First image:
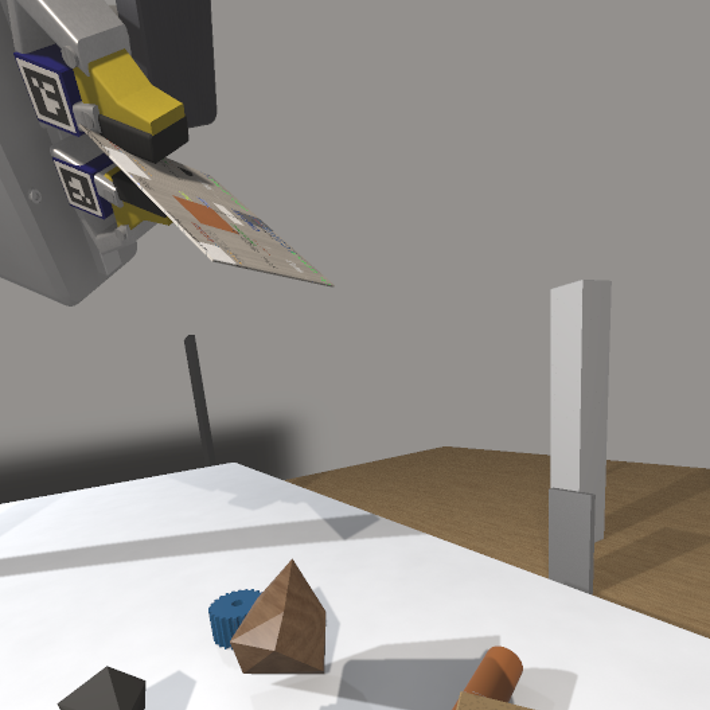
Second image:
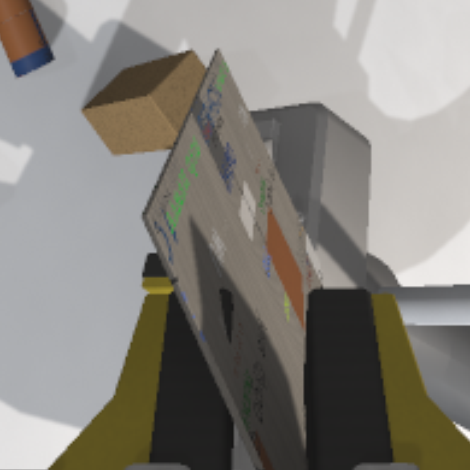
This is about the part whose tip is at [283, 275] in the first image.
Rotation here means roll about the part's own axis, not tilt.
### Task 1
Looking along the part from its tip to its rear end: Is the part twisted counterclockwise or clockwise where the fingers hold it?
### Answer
clockwise
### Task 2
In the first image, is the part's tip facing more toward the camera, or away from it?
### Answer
toward
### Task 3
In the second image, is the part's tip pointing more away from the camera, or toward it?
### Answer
away
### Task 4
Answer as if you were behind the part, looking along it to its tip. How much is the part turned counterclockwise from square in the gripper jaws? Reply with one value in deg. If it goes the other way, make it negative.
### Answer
26
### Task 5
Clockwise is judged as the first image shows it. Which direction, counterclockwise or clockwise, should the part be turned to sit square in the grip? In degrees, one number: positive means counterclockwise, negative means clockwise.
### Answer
26
